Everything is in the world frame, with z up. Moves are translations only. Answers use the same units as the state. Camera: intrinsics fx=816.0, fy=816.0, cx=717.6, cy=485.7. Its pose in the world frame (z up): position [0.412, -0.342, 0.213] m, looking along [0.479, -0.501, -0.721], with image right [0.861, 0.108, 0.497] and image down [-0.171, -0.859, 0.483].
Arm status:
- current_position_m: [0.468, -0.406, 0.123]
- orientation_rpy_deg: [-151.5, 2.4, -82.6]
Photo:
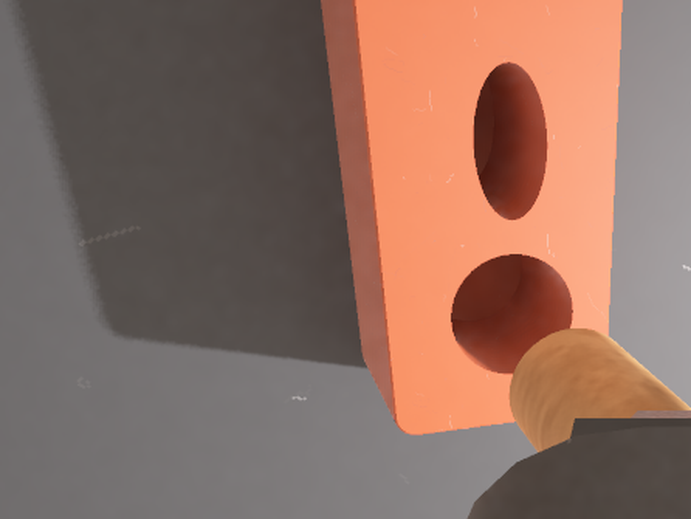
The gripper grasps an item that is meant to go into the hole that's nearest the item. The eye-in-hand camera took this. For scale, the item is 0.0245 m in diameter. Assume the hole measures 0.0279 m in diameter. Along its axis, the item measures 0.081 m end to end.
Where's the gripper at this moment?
[0.468, -0.406, 0.123]
